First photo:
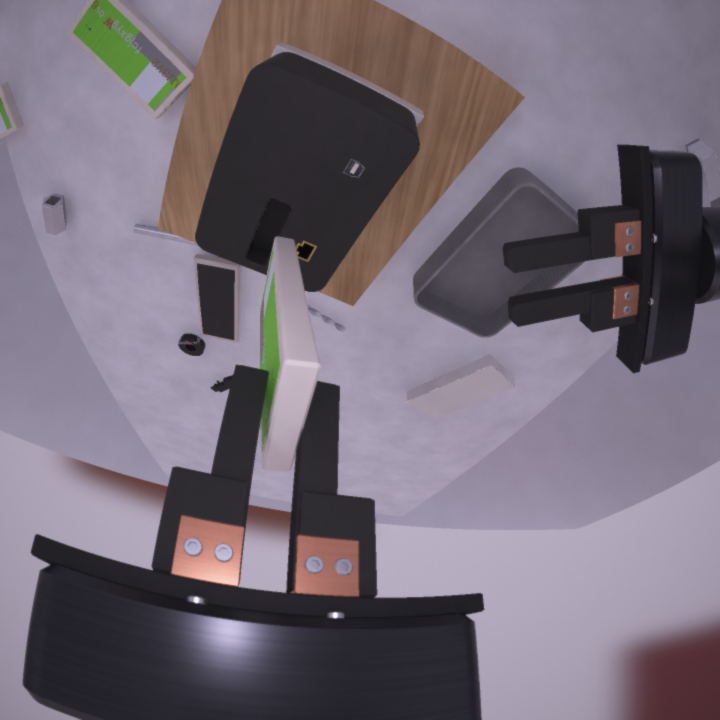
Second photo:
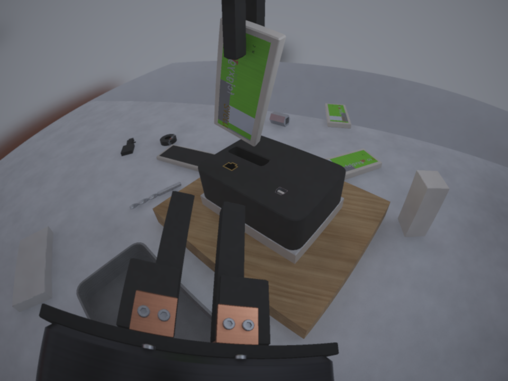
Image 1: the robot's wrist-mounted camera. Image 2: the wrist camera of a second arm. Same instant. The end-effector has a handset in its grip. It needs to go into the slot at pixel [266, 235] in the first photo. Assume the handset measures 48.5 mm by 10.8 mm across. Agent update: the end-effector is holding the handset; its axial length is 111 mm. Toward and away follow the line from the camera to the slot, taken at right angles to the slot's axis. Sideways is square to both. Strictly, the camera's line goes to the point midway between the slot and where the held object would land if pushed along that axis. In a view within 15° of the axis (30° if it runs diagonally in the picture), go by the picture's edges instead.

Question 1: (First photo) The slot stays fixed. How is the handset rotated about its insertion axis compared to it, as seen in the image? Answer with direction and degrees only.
counterclockwise 10 degrees

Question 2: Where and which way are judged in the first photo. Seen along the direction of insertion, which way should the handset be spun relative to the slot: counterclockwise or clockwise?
It should be spun clockwise.

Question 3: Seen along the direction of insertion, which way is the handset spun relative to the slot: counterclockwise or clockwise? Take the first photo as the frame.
It's spun counterclockwise.

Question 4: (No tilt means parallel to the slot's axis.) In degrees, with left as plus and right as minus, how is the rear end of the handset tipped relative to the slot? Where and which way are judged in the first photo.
-8°

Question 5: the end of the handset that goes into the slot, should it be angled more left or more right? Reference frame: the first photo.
right

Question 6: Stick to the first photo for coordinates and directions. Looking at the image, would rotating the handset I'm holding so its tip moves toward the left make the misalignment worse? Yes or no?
Yes

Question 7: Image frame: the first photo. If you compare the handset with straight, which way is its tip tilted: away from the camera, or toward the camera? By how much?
Away from the camera, 22 degrees

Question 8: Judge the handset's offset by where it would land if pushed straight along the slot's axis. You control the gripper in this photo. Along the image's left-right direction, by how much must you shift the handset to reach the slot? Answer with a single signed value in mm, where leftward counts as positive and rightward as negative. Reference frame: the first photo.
+14 mm

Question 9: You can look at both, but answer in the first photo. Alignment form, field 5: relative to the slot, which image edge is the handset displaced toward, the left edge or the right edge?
Right edge

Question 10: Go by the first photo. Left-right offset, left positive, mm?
-14 mm
